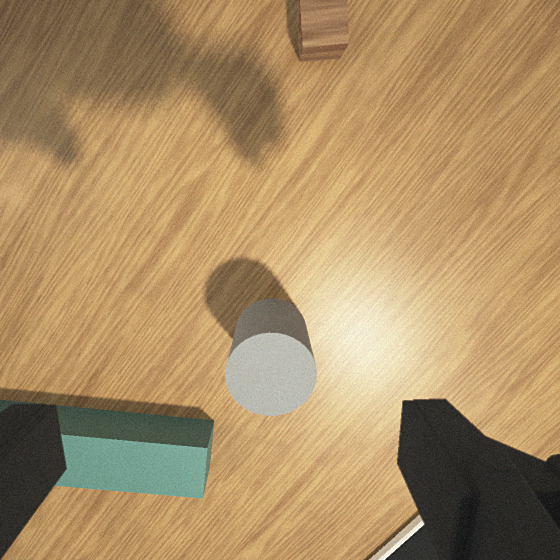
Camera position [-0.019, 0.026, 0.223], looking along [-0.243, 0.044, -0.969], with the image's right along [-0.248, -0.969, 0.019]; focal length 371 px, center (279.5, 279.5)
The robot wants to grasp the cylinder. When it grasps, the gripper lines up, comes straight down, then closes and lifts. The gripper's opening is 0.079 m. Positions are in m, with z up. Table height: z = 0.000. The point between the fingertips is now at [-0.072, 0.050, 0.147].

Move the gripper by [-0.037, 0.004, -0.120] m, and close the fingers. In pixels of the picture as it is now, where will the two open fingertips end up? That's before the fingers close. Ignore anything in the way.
[196, 354] and [333, 352]

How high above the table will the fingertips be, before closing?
0.027 m

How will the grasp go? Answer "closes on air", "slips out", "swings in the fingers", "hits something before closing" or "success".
success
